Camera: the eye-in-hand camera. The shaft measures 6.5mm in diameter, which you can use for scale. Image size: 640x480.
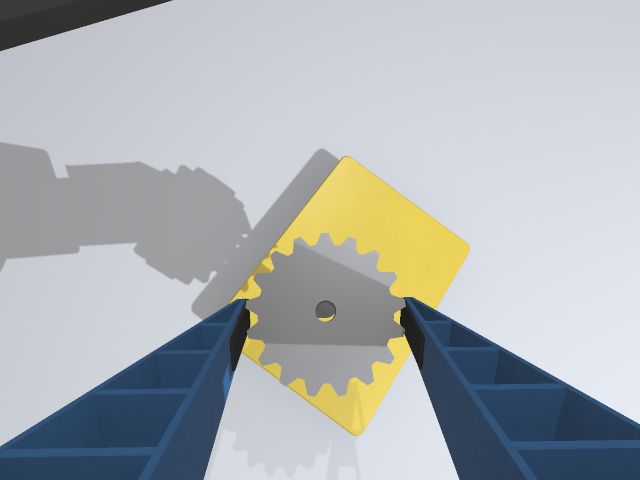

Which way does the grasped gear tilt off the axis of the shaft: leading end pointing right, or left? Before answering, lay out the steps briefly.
Leading end at [325, 311]
10 mm back along its center line: [325, 311]
If it were straight, that would be at [330, 311]
The difference has a component of 4.6 px left
At about 3.05 px/mm, that's 4.6 / 3.05 = 1.5 mm
Its back end leans asin(1.5 / 10) = 9° that way, so its leading end points right
Answer: right

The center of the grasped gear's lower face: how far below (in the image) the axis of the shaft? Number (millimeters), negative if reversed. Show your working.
Leading end at [325, 311], shaft at [327, 308]
Gap along the axis ≈ 4.0 mm
Pushed straight on, it lands at [323, 311]
Its miss has a component of 3.4 px down in the image
Scale that way ≈ 2.83 px/mm
Offset = 3.4 / 2.83 = 1.2 mm
Answer: 1.2

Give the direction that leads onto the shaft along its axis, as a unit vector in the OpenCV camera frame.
[-0.16, 0.22, 0.96]

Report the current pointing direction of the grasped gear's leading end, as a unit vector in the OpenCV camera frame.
[-0.01, 0.22, 0.97]

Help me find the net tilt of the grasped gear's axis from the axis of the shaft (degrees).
9
